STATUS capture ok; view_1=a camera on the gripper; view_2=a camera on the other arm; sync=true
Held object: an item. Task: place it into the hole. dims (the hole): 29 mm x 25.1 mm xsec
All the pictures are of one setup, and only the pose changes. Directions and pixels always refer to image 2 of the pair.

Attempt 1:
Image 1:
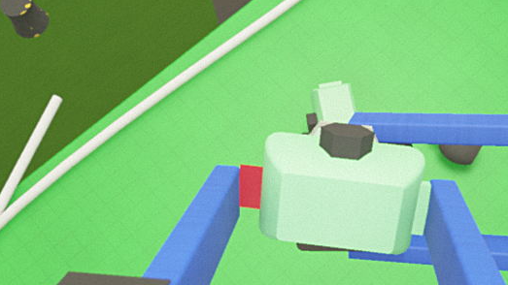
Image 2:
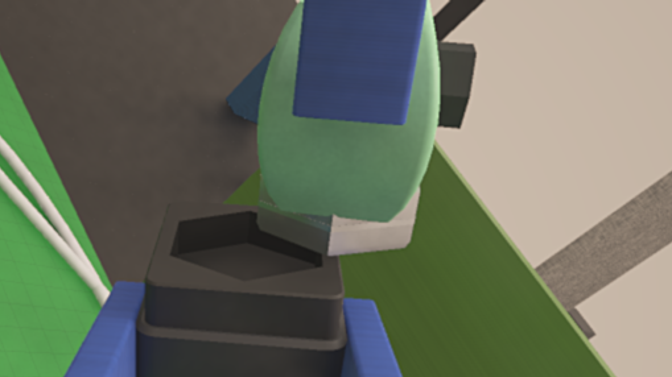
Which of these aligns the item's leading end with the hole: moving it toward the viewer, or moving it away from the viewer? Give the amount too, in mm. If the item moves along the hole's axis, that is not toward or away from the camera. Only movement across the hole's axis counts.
4.1 mm toward
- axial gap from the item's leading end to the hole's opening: 3.4 mm

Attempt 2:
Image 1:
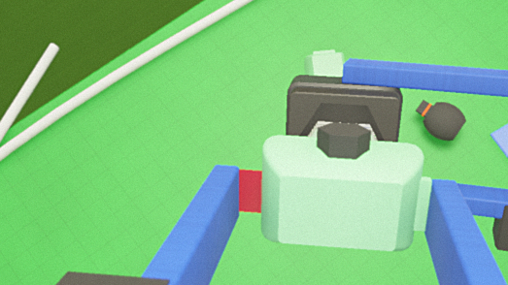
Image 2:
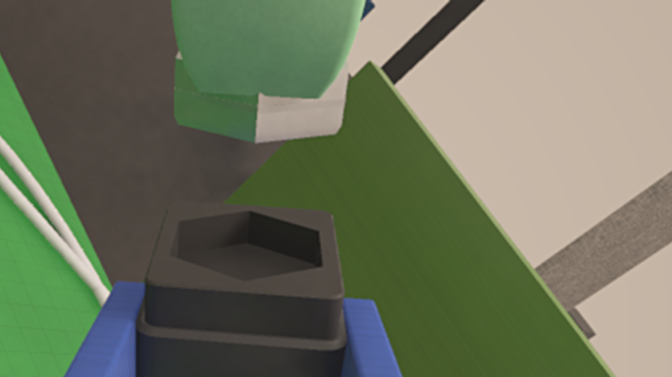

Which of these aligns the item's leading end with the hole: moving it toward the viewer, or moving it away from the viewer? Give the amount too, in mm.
0.0 mm
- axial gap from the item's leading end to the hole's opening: 21.8 mm
